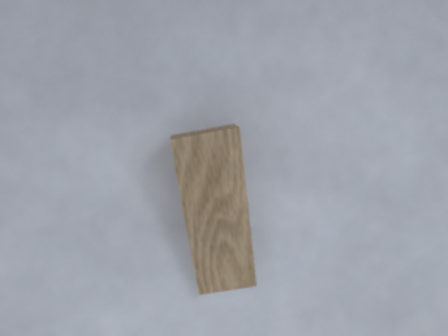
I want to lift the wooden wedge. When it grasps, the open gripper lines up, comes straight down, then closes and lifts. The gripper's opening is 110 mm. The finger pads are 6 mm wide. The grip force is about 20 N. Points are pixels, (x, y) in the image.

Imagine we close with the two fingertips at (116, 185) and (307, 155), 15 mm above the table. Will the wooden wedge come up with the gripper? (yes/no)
yes
